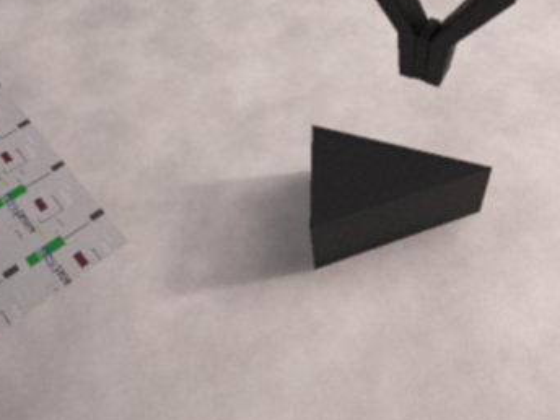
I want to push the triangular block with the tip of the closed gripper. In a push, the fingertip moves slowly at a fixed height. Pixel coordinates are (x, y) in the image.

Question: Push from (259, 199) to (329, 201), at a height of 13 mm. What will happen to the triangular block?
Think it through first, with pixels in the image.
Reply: In the image, it goes mostly right.
The center of mass is at (370, 193). Projected to the push's height, it's at (370, 202).
The push's line passes through the center of mass.
Pushing right, through the center of mass, slides it with almost no turn.
Answer: It slides along with almost no turn.
